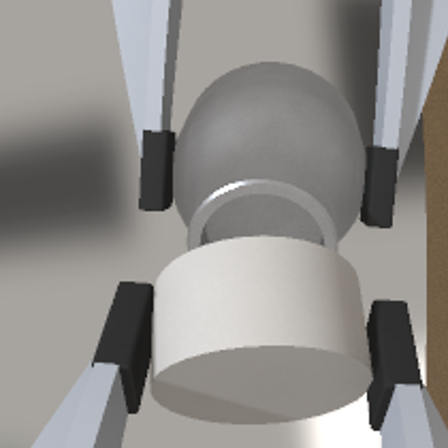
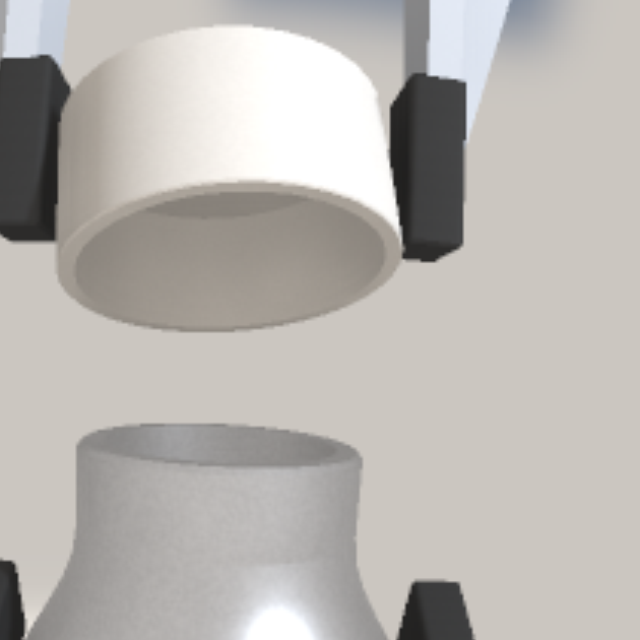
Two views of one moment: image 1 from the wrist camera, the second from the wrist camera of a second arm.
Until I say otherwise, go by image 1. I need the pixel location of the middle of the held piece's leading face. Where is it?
(257, 294)
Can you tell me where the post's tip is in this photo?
(262, 249)
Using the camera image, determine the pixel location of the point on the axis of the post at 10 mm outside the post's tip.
(260, 270)
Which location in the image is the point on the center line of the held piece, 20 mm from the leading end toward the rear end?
(261, 375)
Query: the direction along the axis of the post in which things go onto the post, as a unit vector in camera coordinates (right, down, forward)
[0.03, -0.58, 0.81]
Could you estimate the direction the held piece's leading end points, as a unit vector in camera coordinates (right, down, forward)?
[-0.06, -0.85, 0.52]
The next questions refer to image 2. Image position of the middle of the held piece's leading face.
(230, 270)
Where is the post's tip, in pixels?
(220, 441)
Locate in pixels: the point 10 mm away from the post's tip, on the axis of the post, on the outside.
(223, 372)
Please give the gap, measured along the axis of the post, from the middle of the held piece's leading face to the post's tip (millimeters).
24 mm
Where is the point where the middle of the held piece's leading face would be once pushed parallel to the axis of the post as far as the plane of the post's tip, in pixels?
(221, 445)
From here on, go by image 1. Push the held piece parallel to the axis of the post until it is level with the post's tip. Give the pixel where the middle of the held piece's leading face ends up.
(262, 238)
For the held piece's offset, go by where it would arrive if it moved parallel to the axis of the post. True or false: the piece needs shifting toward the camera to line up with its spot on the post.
False
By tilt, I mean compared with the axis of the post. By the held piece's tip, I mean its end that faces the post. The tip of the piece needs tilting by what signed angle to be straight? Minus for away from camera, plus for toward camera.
-22°
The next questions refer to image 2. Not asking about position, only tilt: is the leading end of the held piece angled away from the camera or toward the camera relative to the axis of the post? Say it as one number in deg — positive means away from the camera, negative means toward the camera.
-23
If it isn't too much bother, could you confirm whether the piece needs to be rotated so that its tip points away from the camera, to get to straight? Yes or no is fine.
Yes
